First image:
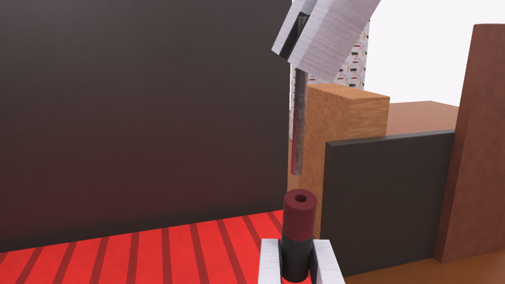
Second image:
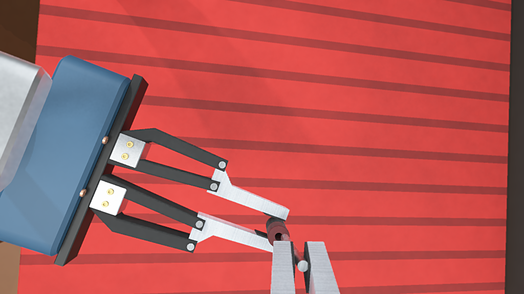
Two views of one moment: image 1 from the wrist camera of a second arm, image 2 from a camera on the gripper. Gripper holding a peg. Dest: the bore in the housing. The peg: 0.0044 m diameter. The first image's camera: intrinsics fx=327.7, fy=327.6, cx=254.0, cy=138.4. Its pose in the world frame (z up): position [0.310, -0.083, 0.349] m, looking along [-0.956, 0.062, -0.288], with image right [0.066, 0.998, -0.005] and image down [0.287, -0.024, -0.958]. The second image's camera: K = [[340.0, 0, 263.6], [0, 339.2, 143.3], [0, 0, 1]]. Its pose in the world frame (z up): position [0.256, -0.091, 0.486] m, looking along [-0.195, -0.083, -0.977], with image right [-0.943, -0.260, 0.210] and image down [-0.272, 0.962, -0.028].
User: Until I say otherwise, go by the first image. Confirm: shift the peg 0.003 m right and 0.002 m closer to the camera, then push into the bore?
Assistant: No. Tilt the peg's back end 2° closer to the camera, pivoting on its tip. Then make that move, and guide it straight in.
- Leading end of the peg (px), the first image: (296, 172)
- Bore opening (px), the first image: (300, 198)
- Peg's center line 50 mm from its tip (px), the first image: (304, 39)
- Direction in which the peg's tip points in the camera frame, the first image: [0.00, 0.90, 0.43]
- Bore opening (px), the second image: (278, 236)
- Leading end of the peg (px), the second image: (284, 237)
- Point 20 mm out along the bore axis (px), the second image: (281, 244)
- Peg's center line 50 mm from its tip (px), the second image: (300, 261)
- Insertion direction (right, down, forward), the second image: [-0.02, 0.08, 1.00]
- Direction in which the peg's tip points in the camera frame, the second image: [-0.07, 0.08, 0.99]
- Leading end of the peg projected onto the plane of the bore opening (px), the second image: (283, 234)
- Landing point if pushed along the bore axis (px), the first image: (294, 195)
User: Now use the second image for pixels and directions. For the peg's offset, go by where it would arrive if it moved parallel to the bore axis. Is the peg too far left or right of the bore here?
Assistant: right
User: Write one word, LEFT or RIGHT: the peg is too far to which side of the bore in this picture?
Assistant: RIGHT
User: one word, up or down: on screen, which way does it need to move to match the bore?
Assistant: down
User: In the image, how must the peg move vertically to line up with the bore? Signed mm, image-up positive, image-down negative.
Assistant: -2 mm
